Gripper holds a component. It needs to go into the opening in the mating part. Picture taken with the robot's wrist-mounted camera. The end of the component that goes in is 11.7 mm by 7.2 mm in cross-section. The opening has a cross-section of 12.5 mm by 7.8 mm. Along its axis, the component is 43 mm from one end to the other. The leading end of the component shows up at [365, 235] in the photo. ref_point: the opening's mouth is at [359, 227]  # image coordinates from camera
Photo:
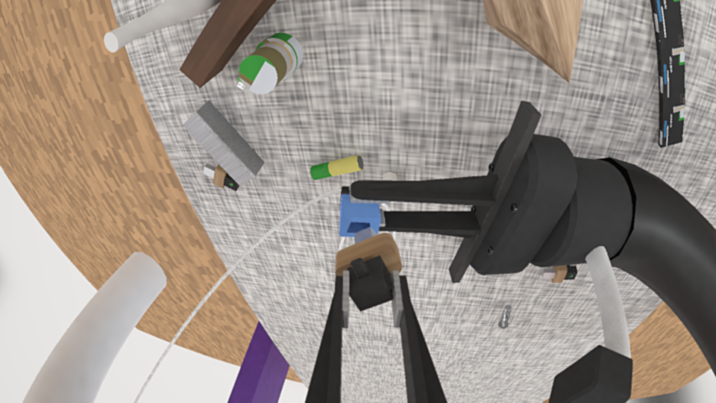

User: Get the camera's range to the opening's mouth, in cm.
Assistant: 16.6 cm

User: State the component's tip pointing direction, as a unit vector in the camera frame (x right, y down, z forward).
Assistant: [-0.03, -0.45, 0.89]

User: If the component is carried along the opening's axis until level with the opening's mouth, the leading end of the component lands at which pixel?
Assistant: [365, 227]

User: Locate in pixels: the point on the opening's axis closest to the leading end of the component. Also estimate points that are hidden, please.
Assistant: [359, 235]

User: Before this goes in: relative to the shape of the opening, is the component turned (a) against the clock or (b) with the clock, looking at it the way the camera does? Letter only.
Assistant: a

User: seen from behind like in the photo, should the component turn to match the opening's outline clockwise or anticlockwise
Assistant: clockwise

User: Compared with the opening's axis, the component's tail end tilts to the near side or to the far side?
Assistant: near side

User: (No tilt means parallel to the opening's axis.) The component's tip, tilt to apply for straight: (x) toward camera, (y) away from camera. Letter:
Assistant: x

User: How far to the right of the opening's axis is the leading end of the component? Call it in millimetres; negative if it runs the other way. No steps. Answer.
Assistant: 2.6

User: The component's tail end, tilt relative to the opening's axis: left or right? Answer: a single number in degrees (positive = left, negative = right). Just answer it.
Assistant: -1
